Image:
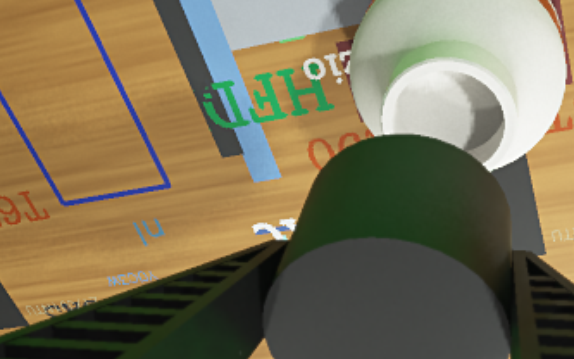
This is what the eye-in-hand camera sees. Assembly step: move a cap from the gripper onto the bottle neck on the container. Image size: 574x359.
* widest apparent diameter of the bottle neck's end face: 133 px
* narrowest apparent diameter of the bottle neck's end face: 119 px
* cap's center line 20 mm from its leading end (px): (394, 293)
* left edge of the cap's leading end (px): (307, 204)
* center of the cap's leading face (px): (408, 224)
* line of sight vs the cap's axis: 35.3°
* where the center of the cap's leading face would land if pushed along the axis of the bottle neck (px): (433, 112)
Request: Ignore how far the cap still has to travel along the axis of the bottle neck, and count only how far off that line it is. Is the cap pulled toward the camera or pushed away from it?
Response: pulled
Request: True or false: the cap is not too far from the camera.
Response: True
